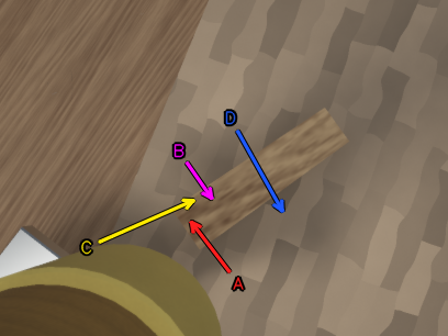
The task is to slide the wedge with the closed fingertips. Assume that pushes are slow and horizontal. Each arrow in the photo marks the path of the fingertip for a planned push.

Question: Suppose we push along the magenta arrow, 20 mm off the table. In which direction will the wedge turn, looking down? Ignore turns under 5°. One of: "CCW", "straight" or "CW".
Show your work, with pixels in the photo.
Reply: The push goes from [187, 163] to [211, 198].
In the photo, it goes mostly down.
The center of mass is at [246, 187].
The push's line passes left of the center of mass.
Pushing down, left of the center of mass, turns it counterclockwise.
Answer: CCW
